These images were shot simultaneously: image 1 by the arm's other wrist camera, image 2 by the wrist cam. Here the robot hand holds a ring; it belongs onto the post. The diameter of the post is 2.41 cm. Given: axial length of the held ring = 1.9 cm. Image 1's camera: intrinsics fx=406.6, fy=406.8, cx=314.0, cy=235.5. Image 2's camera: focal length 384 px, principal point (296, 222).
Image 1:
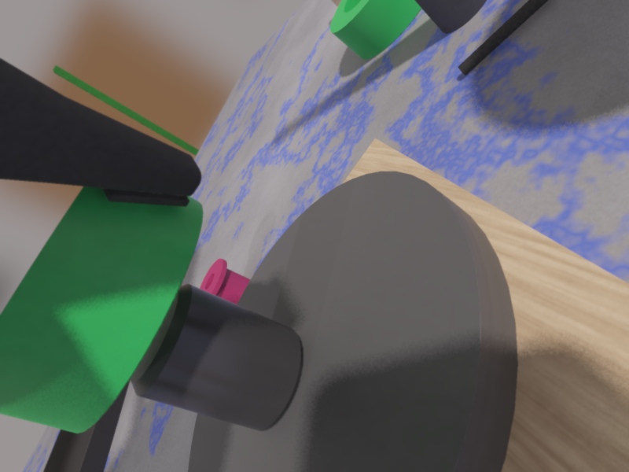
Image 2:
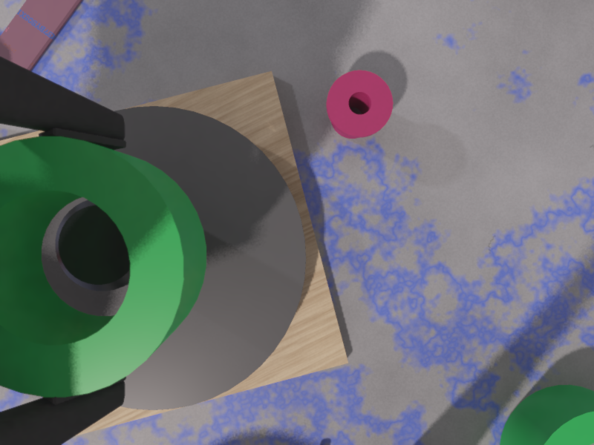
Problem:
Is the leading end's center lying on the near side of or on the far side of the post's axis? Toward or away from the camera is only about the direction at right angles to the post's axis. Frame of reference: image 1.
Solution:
far side
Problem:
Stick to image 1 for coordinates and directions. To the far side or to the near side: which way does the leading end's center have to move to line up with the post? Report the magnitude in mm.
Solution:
0.7 mm to the near side
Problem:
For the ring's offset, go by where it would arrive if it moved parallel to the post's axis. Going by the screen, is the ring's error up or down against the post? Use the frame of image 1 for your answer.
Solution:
The error is up on the screen.
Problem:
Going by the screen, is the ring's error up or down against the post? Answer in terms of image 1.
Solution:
The error is up on the screen.
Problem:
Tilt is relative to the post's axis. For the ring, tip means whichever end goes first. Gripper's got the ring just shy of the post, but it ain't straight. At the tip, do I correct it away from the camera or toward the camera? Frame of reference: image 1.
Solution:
Toward
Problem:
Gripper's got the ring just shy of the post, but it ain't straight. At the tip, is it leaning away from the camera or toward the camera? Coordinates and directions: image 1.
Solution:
Away
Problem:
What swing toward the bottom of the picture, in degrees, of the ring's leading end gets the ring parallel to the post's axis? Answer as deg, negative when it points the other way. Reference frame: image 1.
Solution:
-1
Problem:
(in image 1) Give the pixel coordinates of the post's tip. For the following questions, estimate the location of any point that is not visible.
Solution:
(154, 333)
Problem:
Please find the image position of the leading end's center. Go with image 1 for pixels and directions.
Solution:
(139, 305)
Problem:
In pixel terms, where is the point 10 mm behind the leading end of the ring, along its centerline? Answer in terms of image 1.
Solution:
(91, 284)
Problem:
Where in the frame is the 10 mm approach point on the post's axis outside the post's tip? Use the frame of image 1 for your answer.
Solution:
(105, 315)
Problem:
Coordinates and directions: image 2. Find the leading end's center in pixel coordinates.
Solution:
(103, 255)
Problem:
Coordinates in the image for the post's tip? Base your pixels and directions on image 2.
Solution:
(98, 244)
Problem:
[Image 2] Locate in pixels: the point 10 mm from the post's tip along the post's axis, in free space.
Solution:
(76, 247)
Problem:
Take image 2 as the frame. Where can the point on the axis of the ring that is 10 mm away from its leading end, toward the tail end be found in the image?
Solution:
(80, 261)
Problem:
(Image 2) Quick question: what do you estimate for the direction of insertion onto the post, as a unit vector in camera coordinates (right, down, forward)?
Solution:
[-0.01, 0.00, 1.00]
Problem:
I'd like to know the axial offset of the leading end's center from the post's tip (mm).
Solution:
5.1
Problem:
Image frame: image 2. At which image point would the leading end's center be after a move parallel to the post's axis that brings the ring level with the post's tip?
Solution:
(113, 253)
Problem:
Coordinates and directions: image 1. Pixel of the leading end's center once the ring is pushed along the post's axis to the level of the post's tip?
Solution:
(162, 314)
